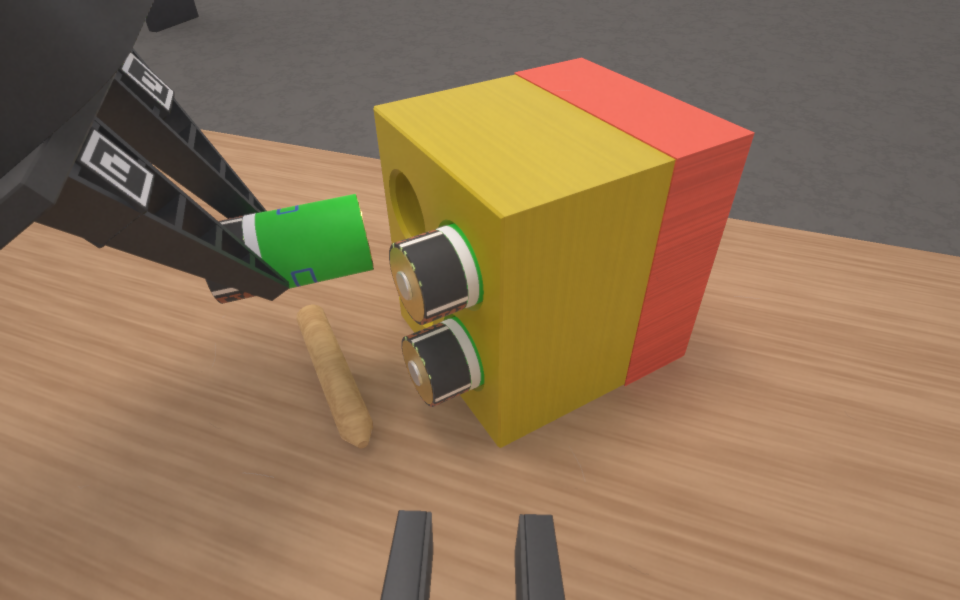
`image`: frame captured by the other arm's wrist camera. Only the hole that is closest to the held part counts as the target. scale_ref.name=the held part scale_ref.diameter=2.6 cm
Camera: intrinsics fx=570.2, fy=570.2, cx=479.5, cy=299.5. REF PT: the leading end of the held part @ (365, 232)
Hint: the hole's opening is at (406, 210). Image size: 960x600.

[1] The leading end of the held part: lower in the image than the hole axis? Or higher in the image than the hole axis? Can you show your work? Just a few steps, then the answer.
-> Leading end at (365, 232), hole at (406, 210)
Gap along the axis ≈ 17.8 mm
Pushed straight in, it lands at (413, 217)
Its miss has a component of 8.3 px toward the bottom of the picture
Scale that way ≈ 2.89 px/mm
Offset = 8.3 / 2.89 = 2.9 mm
Answer: Lower
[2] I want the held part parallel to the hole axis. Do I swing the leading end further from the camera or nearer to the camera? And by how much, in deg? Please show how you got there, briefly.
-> If it were straight, the held part would be seen about 76° from end-on
It's seen about 89° from end-on
Its rear end leans 89 - 76 = 13° further from the camera, so its leading end points nearer to the camera
Answer: 13 deg further
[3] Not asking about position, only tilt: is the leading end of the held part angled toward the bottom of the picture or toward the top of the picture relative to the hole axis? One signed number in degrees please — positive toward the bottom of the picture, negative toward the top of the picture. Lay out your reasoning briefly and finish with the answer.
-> Leading end at (365, 232)
30 mm back along its center line: (274, 251)
If it were straight, that would be at (276, 259)
The difference has a component of 8.8 px toward the top of the picture
At about 3.16 px/mm, that's 8.8 / 3.16 = 2.8 mm
Its rear end leans asin(2.8 / 30) = 5° that way, so its leading end points toward the bottom of the picture
Answer: 5
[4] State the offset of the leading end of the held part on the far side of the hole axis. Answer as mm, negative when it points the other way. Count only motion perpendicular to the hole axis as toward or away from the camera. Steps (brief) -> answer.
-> Leading end at (365, 232), hole at (406, 210)
Gap along the axis ≈ 17.8 mm
Pushed straight in, it lands at (413, 217)
Its miss has a component of 4.3 px nearer to the camera
Scale that way ≈ 0.92 px/mm
Offset = 4.3 / 0.92 = 4.7 mm
Answer: -4.7
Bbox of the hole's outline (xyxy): [391, 173, 423, 245]
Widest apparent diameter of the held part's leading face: 78 px
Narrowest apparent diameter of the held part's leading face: 2 px
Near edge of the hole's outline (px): (418, 206)
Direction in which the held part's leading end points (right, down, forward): [0.96, -0.23, 0.18]
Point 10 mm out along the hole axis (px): (380, 218)
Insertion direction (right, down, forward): [0.86, -0.34, 0.38]
